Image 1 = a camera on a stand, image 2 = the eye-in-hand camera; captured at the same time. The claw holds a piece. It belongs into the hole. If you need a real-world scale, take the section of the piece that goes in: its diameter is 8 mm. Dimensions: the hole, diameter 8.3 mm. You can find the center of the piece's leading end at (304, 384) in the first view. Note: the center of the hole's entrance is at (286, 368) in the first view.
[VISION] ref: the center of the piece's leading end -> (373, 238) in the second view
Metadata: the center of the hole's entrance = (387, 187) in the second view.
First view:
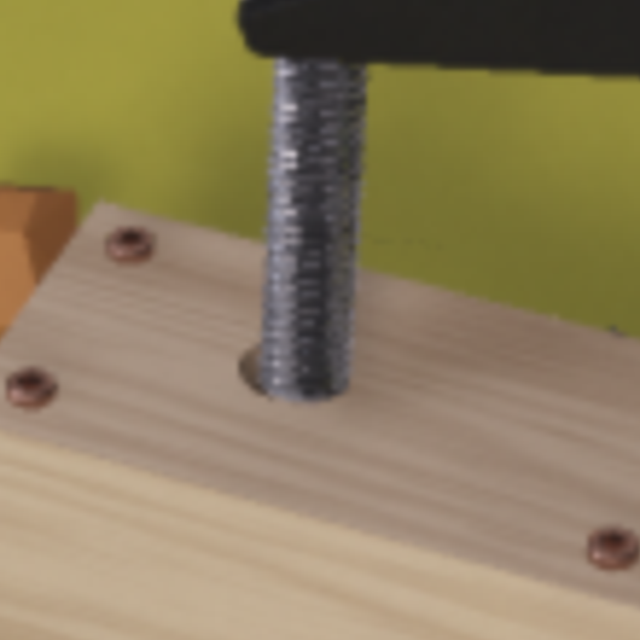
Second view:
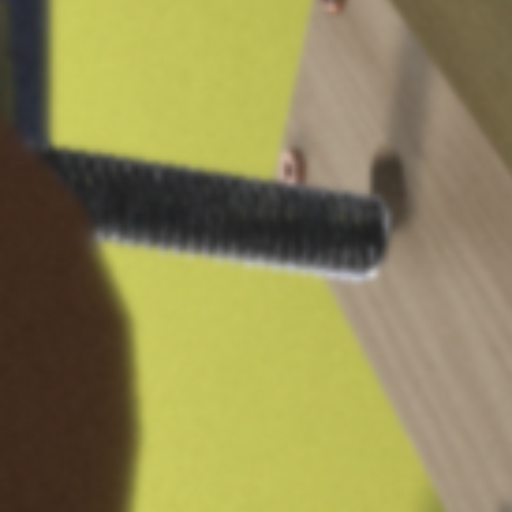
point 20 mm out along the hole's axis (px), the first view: (293, 184)
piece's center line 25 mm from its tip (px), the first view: (318, 117)
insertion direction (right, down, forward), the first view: [0.08, 0.71, 0.70]
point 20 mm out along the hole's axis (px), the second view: (182, 199)
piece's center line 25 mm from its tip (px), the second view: (119, 200)
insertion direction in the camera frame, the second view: [0.91, -0.01, 0.40]
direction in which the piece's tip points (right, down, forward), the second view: [0.88, 0.19, 0.44]
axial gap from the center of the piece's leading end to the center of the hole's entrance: 1.9 mm
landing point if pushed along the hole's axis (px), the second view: (391, 236)
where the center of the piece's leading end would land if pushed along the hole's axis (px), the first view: (303, 400)

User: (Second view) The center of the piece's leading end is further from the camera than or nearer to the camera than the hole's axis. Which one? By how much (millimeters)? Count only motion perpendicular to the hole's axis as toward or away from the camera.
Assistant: nearer, 0.2 mm

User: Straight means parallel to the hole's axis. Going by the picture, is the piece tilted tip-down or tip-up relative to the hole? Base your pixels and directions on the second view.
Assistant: tip-down

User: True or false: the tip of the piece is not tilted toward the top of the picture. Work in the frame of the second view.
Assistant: True

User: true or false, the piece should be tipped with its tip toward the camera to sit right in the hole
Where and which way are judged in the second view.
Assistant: true

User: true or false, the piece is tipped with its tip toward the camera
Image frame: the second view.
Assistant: false

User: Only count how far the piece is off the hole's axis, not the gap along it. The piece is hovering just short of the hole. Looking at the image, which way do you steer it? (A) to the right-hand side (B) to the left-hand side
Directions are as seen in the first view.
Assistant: B

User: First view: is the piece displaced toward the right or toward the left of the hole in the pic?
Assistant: toward the right
